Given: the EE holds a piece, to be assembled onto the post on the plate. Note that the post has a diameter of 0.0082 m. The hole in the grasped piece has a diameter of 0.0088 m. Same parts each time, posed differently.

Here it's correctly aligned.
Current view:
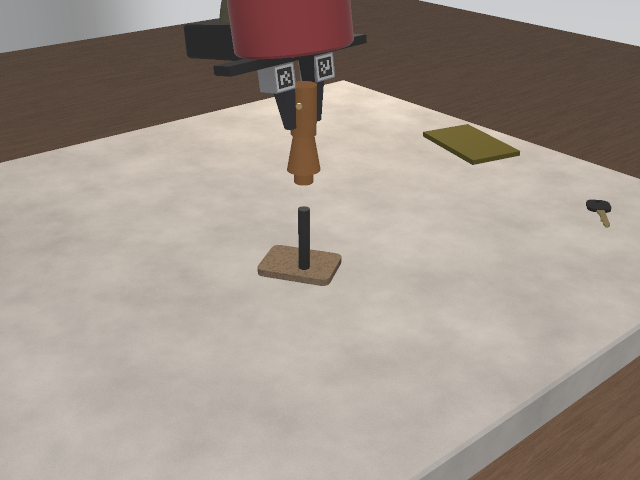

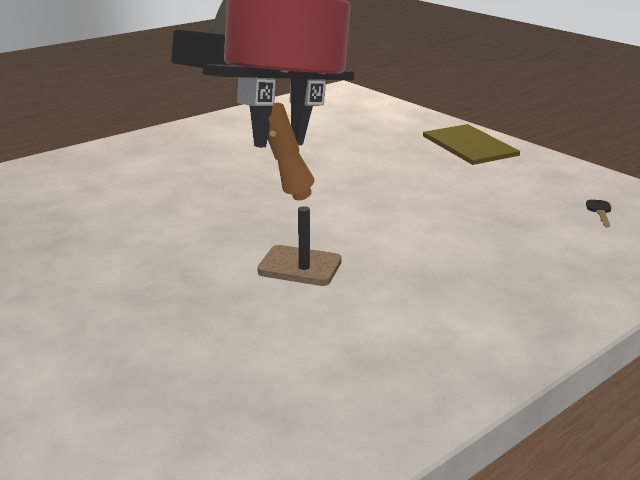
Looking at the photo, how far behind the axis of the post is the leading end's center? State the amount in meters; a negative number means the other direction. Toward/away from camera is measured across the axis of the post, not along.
-0.0040

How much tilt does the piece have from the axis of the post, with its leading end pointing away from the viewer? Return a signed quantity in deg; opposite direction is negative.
10

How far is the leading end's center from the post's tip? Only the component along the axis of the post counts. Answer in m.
0.0126 m

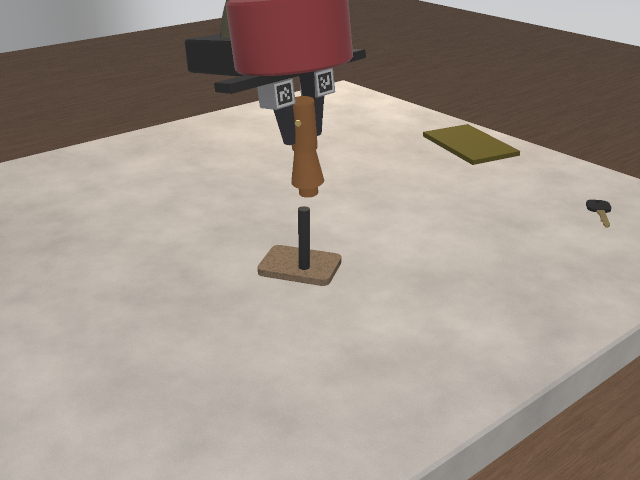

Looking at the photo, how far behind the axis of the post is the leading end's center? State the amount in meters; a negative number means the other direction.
0.0039

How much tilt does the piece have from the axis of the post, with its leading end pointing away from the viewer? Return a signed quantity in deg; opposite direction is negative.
4

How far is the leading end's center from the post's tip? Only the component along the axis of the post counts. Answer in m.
0.0101 m
